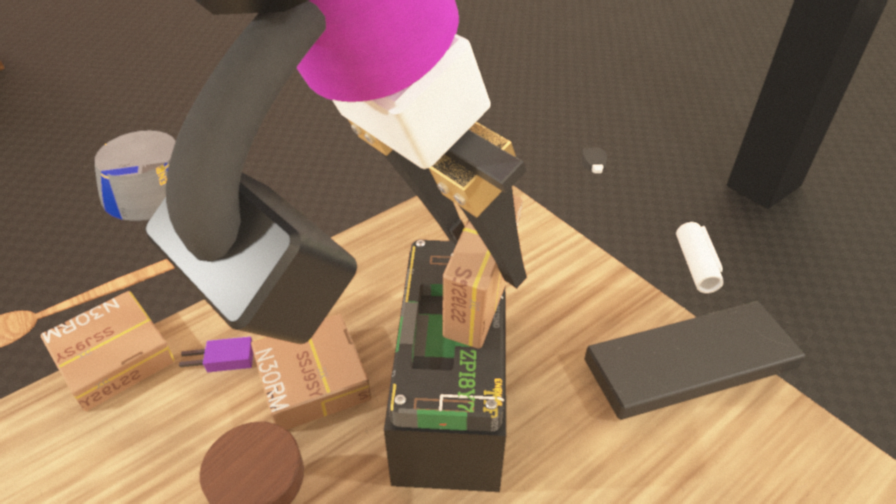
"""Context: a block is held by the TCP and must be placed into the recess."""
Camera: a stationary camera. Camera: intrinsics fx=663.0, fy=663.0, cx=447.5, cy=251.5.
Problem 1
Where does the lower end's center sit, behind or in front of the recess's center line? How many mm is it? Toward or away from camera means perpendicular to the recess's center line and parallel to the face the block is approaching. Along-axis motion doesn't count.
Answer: behind, 12.8 mm
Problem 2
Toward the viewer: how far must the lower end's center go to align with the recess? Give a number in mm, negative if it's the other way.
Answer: +12.8
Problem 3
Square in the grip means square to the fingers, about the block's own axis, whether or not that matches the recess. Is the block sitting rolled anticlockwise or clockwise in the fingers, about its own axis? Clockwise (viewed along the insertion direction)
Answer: anticlockwise
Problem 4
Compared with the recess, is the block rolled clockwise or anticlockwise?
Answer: clockwise
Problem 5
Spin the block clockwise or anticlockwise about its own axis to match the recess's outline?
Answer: anticlockwise
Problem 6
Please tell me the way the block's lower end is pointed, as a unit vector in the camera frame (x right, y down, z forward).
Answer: [-0.01, 0.59, 0.81]
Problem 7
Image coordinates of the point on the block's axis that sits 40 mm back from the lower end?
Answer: (483, 252)
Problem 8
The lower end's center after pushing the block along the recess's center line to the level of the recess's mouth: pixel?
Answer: (479, 305)
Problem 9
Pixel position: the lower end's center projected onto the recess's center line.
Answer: (435, 317)
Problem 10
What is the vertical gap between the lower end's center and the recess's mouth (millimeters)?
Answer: 5.3 mm
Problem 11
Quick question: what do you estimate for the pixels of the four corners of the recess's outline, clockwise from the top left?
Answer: (420, 283), (458, 285), (453, 370), (409, 368)
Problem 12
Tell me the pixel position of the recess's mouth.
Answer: (435, 324)
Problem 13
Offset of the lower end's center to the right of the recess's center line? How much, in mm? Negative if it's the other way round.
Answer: +21.8
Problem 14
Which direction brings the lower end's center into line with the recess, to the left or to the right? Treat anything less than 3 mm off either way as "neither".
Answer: left
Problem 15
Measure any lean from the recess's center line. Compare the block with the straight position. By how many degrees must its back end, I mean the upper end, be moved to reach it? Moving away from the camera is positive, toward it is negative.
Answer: +10°
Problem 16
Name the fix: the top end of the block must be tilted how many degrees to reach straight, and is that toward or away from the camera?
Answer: 10 degrees away from the camera
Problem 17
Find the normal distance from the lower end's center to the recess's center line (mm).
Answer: 25.3 mm
